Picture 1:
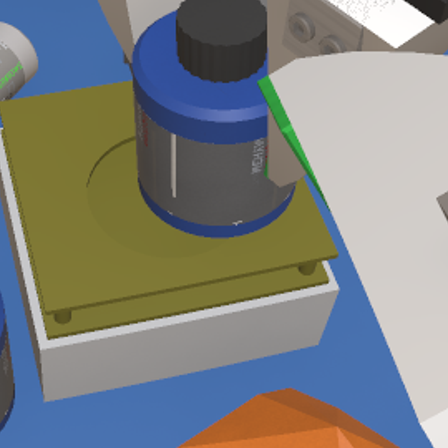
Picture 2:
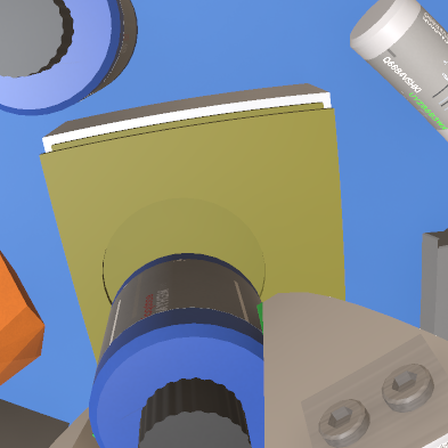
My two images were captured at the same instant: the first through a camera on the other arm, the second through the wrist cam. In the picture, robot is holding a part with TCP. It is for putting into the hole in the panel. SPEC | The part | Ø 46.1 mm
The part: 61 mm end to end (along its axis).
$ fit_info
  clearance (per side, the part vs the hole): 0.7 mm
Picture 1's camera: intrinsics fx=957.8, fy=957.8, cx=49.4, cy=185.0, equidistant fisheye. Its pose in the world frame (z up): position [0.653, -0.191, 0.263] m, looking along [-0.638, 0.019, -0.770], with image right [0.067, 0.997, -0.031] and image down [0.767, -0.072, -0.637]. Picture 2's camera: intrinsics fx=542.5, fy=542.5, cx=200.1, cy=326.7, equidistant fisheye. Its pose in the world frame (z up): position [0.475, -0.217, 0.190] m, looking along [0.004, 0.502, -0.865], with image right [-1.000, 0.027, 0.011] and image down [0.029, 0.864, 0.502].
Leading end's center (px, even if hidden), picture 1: (216, 180)
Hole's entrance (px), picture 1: (168, 191)
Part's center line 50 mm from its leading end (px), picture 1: (221, 49)
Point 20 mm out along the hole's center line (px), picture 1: (172, 145)
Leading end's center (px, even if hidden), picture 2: (187, 324)
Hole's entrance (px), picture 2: (183, 276)
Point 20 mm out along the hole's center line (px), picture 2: (182, 309)
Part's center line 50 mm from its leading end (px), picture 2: (193, 425)
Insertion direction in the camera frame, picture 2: [-0.01, -0.50, 0.86]
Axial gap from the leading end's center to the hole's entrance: 3 mm
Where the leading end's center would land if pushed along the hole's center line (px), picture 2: (187, 319)
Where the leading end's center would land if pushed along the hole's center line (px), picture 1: (215, 186)
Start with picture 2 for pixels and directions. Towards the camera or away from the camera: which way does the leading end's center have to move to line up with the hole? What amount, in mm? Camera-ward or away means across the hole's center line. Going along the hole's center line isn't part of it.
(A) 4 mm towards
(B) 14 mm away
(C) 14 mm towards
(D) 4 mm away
C
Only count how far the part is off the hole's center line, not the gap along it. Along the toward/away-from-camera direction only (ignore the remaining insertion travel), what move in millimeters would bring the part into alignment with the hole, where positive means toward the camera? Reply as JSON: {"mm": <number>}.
{"mm": 14}
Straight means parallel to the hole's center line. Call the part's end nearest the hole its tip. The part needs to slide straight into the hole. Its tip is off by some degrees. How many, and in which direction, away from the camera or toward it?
4.0 degrees, away from the camera.
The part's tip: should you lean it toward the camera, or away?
toward
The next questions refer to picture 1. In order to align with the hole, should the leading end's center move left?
Yes
